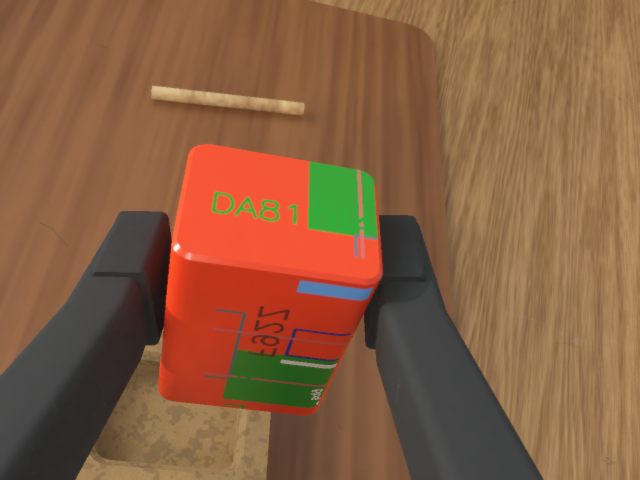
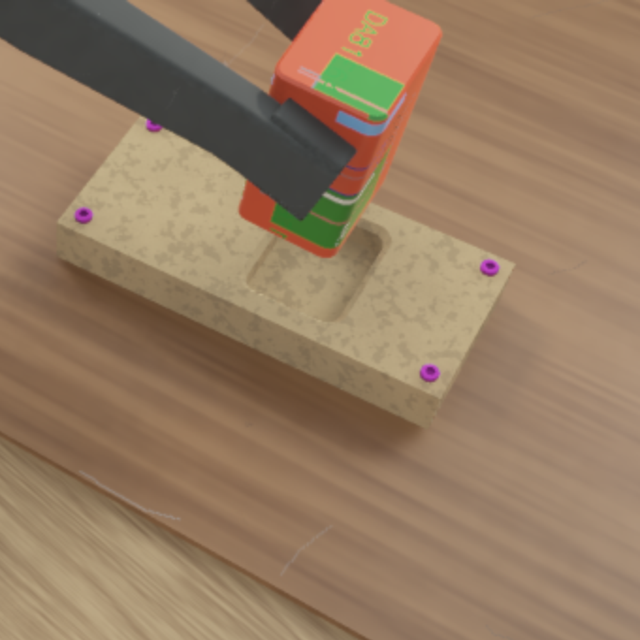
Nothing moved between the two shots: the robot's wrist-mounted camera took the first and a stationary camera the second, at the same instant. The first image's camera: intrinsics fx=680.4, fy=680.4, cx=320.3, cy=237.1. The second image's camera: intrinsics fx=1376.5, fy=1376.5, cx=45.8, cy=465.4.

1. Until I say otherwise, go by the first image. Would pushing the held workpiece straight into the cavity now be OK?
Not yet. Swing the held workpiece's tail end 4 degrees nearer to the camera, pivoting on its lower end. Shift the held workpiece 13.6 mm to the left. Then push it straight in.
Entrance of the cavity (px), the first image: (172, 409)
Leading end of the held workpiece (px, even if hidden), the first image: (243, 354)
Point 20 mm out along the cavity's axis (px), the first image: (177, 376)
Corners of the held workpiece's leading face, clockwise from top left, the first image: (176, 298), (316, 316), (315, 415), (159, 398)
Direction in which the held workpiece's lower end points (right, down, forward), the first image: [-0.22, 0.64, 0.73]
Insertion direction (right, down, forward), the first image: [-0.22, 0.59, 0.78]
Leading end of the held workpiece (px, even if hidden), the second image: (311, 194)
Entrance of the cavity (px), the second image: (316, 257)
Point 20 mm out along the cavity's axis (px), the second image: (328, 208)
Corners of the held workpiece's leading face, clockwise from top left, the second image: (295, 130), (385, 173), (329, 261), (236, 215)
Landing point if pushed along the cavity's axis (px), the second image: (290, 289)
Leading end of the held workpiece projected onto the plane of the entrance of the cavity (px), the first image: (224, 419)

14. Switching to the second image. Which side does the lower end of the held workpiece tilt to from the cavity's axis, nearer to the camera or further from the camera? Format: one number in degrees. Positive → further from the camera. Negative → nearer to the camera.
1

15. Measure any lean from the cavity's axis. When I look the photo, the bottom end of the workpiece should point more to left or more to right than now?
right

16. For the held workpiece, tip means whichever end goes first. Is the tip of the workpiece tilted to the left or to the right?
The tip is tilted to the left.

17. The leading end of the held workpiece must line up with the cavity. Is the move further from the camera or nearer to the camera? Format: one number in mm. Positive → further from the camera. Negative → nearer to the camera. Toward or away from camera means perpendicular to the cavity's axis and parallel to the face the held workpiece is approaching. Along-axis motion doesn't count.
12.8
